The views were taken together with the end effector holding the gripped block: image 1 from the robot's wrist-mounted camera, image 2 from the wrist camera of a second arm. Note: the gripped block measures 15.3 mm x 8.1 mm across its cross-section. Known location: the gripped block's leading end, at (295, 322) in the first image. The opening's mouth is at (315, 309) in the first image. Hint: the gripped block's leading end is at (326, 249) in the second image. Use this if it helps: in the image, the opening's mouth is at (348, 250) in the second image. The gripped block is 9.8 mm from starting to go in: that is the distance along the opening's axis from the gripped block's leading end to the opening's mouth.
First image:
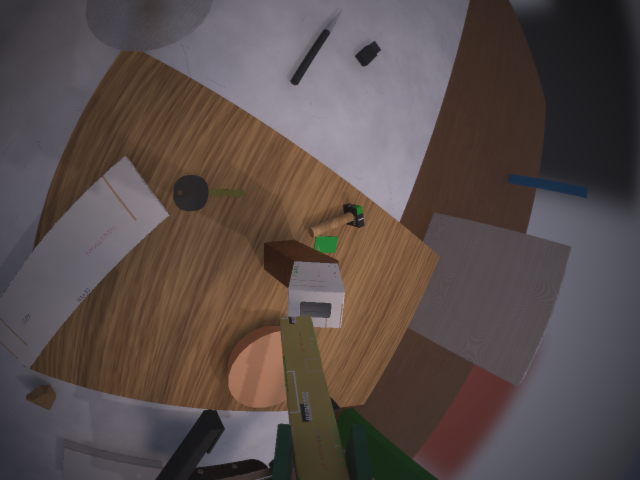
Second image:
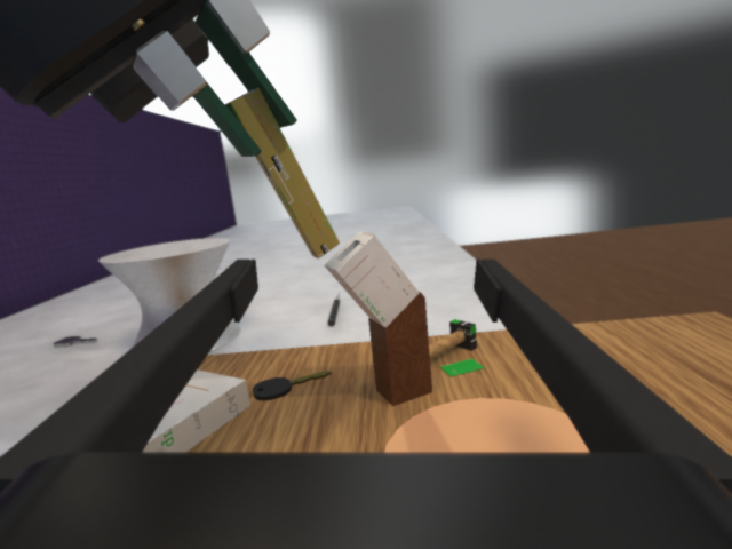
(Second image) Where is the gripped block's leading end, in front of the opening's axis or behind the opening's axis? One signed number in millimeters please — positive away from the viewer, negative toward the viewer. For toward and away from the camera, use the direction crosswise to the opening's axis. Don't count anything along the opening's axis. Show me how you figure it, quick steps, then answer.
The second image: tip at (326, 249), opening at (348, 250)
The first image: tip at (295, 322), opening at (315, 309)
Let g be the gap along the axis, d the offset away from the second image's camera, and s the offset to the right in the second image
s ≈ -9.0 mm
In the second image it looks 7.8 mm out along the axis: 0.94 g + 0.34 d + 0.01 s = 7.8
In the first image it looks 6.1 mm out along the axis: 0.48 g - 0.85 d + 0.23 s = 6.1
Solving: g = 9.9 mm, d = -4.0 mm
So: -4.0
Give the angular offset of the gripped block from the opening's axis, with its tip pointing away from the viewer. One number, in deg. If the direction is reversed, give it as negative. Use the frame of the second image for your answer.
8
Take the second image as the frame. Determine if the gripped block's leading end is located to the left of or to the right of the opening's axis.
Left
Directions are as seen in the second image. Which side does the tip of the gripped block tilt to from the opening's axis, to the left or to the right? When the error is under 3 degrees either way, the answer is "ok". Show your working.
Tip at (326, 249)
50 mm back along its center line: (280, 166)
If it were straight, that would be at (263, 175)
The difference has a component of 19.4 px to the right
At about 2.06 px/mm, that's 19.4 / 2.06 = 9.4 mm
Its rear end leans asin(9.4 / 50) = 11° that way, so its tip points to the left
So: Left
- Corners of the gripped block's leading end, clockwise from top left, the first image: (279, 316), (311, 315), (310, 327), (280, 329)
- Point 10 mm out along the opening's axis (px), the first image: (315, 319)
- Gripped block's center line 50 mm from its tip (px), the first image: (309, 410)
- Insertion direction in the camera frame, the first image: [0.00, -0.25, 0.97]
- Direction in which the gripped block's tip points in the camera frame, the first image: [-0.15, -0.41, 0.90]
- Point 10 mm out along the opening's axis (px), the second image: (337, 237)
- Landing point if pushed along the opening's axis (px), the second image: (337, 262)
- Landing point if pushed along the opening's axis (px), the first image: (296, 312)
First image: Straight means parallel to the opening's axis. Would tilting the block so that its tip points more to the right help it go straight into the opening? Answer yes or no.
yes
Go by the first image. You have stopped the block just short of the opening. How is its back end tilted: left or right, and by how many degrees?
Right, 9°
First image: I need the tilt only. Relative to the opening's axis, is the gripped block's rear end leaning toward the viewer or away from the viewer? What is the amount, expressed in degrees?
Away, 10 degrees
